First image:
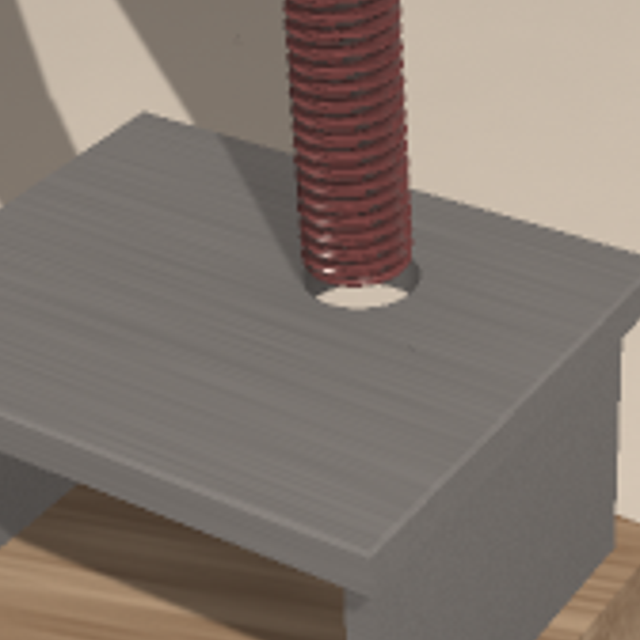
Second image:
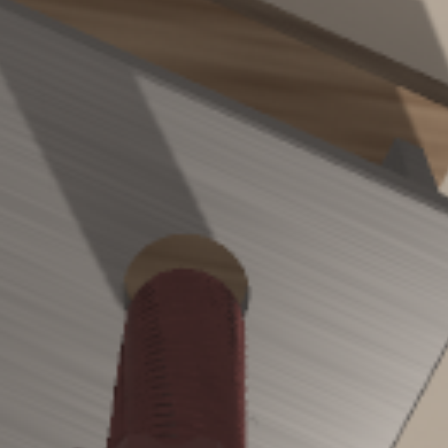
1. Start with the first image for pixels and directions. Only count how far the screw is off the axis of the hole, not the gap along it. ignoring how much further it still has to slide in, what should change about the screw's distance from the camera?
make it farther
